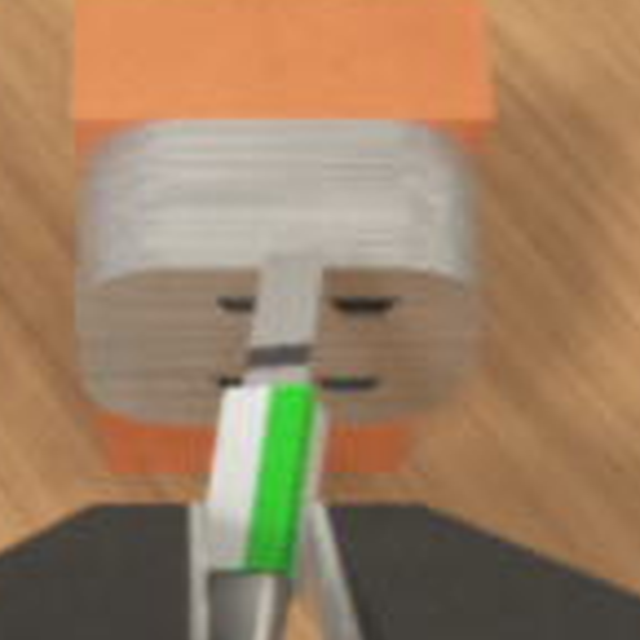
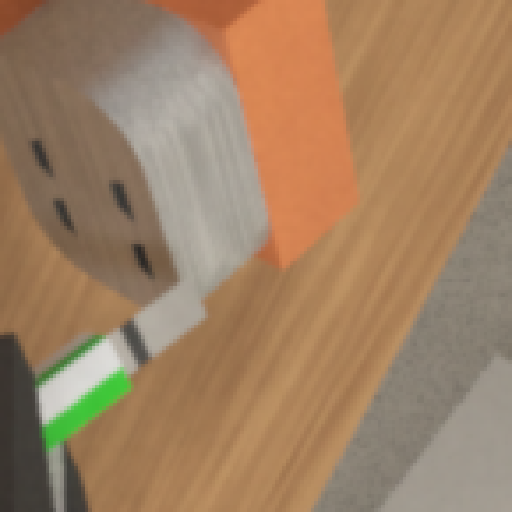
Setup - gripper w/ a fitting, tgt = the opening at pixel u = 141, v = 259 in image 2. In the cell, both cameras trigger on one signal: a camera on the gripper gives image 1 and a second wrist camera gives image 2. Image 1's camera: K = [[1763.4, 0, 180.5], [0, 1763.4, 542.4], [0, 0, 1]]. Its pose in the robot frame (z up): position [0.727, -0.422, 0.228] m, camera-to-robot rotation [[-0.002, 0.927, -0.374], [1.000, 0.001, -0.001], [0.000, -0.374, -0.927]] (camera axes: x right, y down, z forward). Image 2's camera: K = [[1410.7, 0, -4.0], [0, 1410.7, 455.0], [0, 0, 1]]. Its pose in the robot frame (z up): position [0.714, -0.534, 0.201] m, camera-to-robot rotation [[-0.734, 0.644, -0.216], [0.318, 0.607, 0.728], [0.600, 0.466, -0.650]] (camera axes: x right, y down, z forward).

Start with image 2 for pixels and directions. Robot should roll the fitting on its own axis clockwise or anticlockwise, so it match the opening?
clockwise
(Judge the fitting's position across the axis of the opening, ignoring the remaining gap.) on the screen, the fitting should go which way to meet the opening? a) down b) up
b
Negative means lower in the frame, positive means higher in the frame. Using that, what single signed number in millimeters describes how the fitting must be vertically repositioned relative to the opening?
+8.0 mm
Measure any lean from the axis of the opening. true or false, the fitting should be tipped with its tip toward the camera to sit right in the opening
true
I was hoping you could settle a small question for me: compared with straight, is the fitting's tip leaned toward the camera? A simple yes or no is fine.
No
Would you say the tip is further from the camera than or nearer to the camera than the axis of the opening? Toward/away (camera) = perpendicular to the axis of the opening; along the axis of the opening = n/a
nearer
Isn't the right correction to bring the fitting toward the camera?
No
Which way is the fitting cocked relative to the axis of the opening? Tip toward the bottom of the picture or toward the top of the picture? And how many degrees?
down, 4.1 degrees
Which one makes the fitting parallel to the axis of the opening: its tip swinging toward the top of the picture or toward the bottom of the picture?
up
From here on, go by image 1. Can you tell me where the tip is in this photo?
(299, 256)
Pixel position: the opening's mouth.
(363, 306)
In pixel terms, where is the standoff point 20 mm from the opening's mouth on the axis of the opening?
(371, 493)
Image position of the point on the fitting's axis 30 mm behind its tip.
(251, 565)
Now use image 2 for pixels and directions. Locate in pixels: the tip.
(193, 295)
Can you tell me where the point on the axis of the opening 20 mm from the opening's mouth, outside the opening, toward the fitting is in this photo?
(34, 351)
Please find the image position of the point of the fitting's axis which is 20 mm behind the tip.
(75, 384)
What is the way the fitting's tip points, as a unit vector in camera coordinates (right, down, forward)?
[0.75, -0.56, 0.35]
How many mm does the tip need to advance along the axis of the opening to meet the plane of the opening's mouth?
5.1 mm
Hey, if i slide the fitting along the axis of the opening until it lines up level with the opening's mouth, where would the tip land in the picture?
(222, 269)
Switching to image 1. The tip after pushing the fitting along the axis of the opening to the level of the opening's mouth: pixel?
(297, 206)
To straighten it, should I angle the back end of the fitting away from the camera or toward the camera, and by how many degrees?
Away from the camera, 3.3 degrees
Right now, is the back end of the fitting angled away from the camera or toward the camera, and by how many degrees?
Toward the camera, 3.3 degrees
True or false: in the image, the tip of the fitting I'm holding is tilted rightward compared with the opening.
True
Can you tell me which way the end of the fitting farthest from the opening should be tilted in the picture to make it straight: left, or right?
Right
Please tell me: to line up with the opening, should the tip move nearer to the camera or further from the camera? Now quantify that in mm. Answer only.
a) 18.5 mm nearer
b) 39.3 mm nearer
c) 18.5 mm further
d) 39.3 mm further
c
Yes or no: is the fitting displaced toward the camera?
Yes
